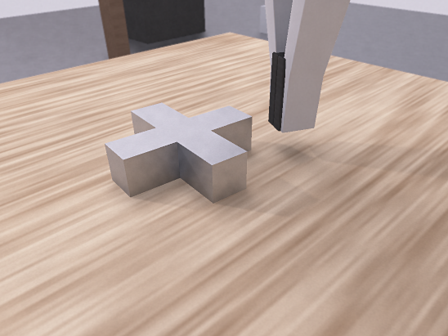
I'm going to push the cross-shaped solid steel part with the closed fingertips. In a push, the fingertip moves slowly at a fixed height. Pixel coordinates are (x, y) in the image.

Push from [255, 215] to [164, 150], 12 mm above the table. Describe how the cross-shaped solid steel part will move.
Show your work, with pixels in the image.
In the image, it goes mostly left.
The center of mass is at [184, 147].
The push's line passes below the center of mass.
Pushing left, below the center of mass, turns it clockwise.
Answer: It slides, and turns clockwise by about 25° (seen from above).
